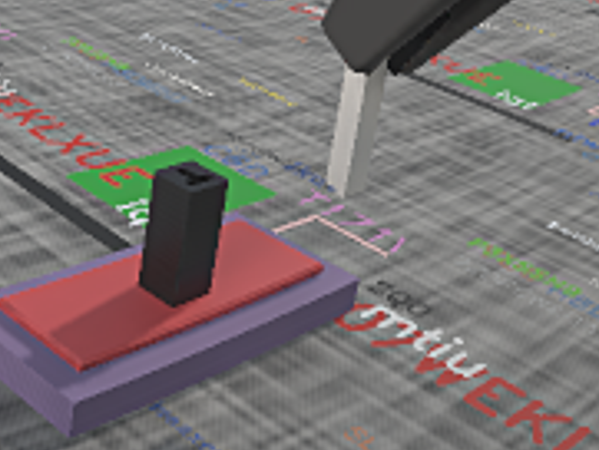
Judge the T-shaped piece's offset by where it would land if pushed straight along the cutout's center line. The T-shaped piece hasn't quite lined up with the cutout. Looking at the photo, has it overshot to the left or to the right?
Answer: It has overshot to the right.
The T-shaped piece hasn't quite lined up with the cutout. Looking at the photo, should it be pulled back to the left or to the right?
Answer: It should be pulled back to the left.
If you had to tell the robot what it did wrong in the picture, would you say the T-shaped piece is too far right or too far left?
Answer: I'd say it's too far right.
